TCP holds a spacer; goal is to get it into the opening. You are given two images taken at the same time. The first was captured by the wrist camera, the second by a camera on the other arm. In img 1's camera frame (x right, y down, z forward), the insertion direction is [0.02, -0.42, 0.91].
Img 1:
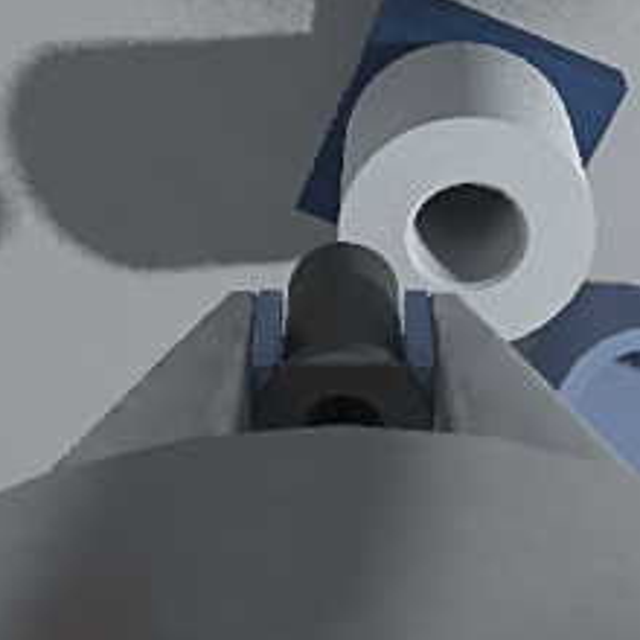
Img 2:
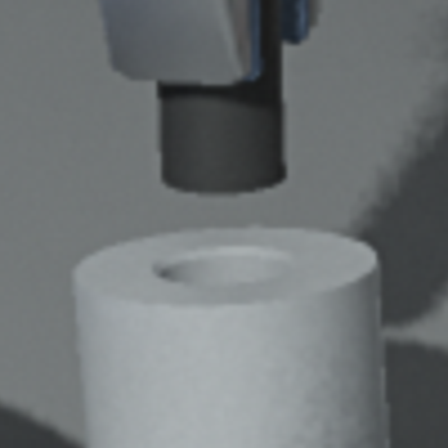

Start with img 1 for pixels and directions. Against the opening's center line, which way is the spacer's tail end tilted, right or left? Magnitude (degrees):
1.6° right
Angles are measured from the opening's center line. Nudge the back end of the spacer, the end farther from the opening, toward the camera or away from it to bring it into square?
Away from it
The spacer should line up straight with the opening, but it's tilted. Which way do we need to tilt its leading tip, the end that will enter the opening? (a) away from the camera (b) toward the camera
b
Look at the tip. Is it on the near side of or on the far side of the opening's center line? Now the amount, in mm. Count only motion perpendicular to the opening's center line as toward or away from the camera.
4 mm to the far side
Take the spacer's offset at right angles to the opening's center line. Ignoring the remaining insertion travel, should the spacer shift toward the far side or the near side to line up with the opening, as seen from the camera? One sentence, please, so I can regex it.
It should shift toward the near side.
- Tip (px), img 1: [343, 292]
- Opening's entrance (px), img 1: [466, 236]
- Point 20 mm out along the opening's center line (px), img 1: [476, 333]
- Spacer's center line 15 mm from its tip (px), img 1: [343, 363]
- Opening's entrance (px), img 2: [224, 265]
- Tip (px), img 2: [223, 177]
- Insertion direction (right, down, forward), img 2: [0.09, 0.98, 0.16]
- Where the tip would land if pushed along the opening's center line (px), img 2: [227, 227]
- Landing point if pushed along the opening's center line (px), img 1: [344, 271]
